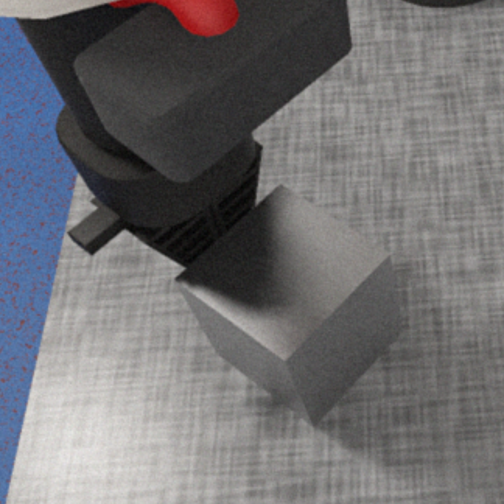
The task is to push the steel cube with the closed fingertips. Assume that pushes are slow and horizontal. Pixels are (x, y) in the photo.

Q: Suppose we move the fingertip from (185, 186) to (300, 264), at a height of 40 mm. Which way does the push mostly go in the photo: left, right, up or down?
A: right

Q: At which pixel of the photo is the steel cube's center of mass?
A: (297, 307)

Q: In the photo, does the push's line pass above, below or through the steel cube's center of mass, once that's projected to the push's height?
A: Above it

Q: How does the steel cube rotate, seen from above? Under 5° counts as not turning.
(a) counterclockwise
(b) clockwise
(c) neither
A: b
